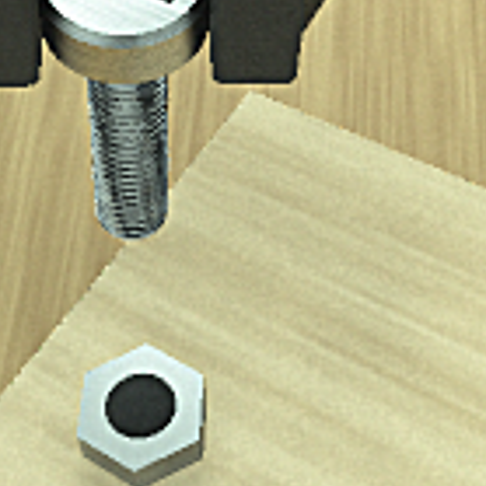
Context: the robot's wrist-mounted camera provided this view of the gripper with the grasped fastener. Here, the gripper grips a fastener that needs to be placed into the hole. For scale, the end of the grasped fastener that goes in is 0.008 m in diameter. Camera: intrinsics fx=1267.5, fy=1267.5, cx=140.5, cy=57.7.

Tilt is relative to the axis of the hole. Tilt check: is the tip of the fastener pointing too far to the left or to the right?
left
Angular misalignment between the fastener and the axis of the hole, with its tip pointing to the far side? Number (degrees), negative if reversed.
+6.9
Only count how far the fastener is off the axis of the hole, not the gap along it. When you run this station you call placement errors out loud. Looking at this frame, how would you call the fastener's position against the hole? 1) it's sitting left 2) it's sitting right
2
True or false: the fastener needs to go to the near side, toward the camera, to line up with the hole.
True
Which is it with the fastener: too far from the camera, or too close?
Too far from the camera, 4.0 mm.
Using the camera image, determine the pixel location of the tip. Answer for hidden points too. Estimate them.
[132, 211]
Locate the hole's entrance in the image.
[140, 405]
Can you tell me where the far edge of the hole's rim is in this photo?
[134, 374]
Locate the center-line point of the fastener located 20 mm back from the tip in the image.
[128, 101]
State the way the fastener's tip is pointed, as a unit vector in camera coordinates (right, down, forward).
[0.01, 0.63, 0.78]
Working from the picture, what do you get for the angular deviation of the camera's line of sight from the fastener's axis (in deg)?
31.9
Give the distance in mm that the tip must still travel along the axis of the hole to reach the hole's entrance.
33.3 mm
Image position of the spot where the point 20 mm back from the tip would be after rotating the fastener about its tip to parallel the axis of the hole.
[106, 86]
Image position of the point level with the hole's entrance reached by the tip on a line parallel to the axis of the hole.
[164, 370]
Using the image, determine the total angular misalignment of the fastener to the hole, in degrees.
8.4
